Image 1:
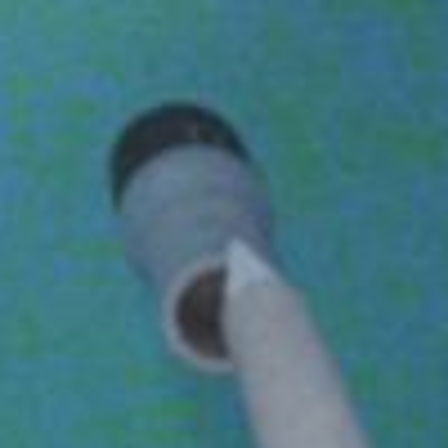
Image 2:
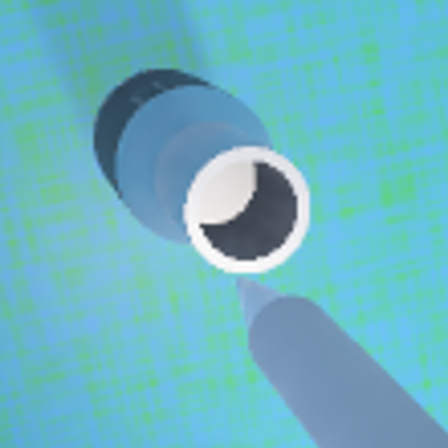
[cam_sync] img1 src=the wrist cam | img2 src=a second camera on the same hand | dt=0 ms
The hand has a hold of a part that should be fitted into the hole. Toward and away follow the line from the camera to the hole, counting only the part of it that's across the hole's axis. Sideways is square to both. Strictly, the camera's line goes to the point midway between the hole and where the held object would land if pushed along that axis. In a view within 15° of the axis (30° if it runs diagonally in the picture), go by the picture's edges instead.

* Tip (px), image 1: [235, 244]
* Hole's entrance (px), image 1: [225, 314]
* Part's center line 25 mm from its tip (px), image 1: [257, 301]
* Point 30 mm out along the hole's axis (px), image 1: [249, 391]
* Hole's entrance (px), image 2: [248, 210]
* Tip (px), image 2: [241, 283]
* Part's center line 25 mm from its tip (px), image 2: [278, 324]
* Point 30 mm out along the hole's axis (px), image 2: [295, 250]
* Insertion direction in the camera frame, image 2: [-0.05, -0.25, 0.97]
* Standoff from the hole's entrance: 0 mm
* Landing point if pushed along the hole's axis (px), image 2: [241, 283]
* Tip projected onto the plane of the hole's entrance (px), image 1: [235, 244]
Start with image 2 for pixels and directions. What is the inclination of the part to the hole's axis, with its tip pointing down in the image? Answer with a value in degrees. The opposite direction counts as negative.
0
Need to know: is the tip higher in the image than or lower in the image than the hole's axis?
Lower
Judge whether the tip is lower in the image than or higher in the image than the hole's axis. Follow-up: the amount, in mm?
12 mm lower
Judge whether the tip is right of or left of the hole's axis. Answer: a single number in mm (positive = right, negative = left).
-1
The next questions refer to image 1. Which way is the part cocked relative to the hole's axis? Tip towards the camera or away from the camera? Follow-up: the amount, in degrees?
0°
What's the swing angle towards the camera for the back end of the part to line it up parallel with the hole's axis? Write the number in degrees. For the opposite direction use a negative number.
0
